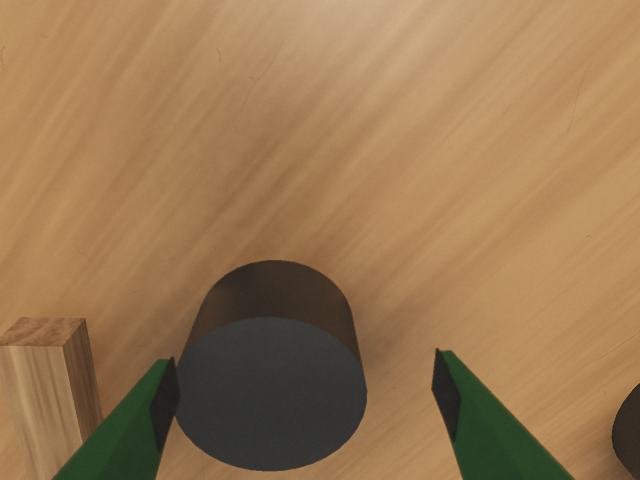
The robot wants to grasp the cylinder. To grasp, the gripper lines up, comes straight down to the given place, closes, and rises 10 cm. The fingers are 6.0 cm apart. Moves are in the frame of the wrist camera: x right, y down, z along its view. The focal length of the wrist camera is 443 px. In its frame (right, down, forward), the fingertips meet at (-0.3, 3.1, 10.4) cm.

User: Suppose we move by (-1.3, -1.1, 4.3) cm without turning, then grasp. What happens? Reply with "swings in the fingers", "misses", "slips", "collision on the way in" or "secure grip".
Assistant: secure grip
